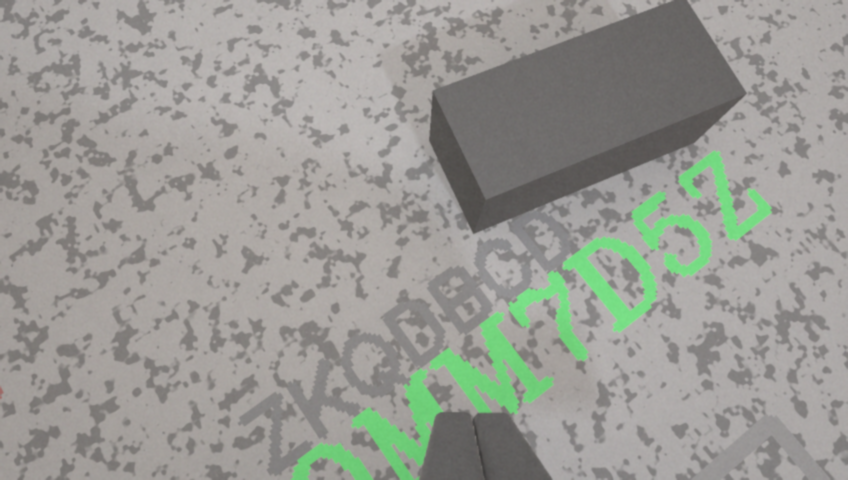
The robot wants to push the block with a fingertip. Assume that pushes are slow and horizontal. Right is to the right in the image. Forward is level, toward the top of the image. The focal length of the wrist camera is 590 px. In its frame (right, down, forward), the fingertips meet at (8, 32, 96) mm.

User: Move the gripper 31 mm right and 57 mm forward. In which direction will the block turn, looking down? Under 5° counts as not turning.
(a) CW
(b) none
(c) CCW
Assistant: c
